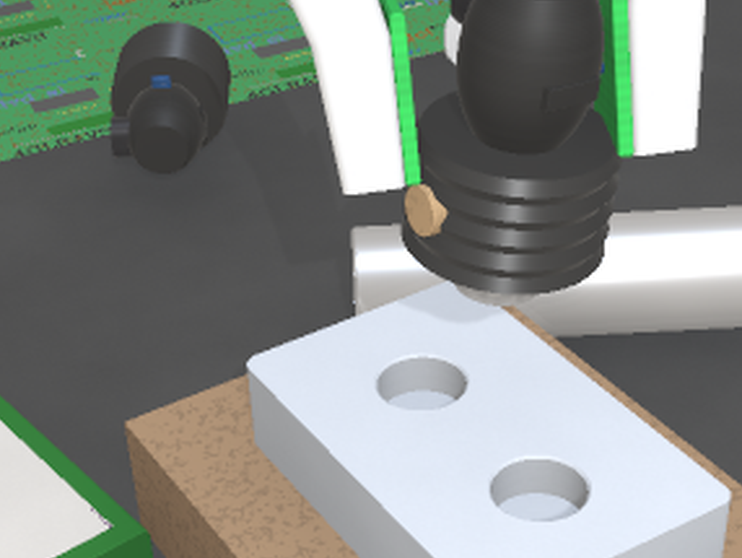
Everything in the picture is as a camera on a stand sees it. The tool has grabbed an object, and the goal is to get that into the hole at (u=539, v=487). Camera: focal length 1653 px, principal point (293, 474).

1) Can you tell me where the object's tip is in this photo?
(495, 281)
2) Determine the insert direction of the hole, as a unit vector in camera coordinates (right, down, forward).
[0.06, 0.76, 0.64]
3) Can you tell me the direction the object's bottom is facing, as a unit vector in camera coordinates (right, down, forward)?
[-0.05, 0.76, 0.64]
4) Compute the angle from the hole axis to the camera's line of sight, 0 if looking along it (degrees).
49 degrees
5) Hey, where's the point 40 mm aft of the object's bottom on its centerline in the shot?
(532, 36)
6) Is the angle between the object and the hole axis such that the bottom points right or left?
Left
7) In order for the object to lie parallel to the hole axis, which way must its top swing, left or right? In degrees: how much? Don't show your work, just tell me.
Left, 6 degrees
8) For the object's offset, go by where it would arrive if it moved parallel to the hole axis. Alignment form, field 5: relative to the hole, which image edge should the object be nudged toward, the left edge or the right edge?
Right edge
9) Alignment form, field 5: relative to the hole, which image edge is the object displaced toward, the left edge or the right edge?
Left edge
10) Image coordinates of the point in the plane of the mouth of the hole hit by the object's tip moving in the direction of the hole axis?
(493, 437)
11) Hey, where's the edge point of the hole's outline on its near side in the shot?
(538, 519)
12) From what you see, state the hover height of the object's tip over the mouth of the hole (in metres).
0.0305 m
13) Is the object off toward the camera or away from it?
away
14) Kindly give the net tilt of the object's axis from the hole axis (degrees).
6 degrees
